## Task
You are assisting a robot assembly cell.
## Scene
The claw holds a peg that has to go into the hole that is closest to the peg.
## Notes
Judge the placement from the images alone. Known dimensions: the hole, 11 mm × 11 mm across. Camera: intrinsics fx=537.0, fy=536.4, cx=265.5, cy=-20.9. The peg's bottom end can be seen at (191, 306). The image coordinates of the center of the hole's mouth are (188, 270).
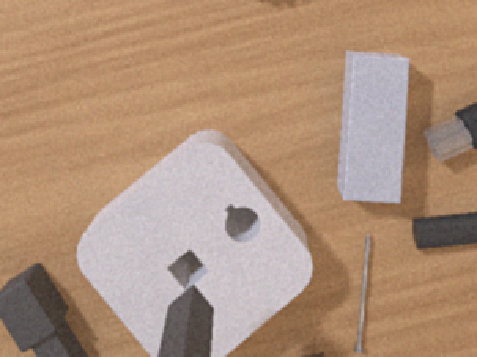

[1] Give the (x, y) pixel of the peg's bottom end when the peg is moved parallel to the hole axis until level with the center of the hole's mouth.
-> (199, 260)
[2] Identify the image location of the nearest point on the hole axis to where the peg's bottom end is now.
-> (177, 318)
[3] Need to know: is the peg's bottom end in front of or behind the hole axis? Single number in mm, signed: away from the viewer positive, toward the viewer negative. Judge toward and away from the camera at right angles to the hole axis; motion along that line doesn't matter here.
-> -4.4
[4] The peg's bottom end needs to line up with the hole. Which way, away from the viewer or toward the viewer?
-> away
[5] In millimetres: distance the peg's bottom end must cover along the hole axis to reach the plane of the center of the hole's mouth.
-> 29.3 mm
